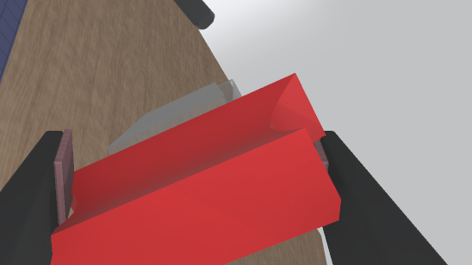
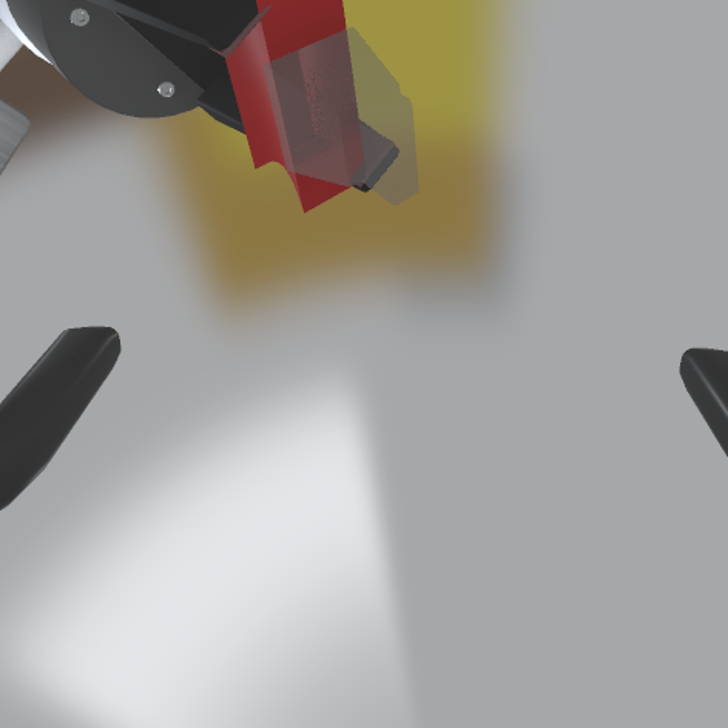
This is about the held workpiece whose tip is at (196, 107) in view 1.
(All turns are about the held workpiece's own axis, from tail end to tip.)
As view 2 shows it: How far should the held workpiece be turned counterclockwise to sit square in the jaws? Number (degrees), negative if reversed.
+28

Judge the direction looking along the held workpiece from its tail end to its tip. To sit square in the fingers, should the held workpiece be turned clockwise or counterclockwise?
clockwise

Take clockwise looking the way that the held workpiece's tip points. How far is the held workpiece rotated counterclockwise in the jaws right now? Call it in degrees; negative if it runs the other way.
+28

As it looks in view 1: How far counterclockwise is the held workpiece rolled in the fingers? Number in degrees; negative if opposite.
+28
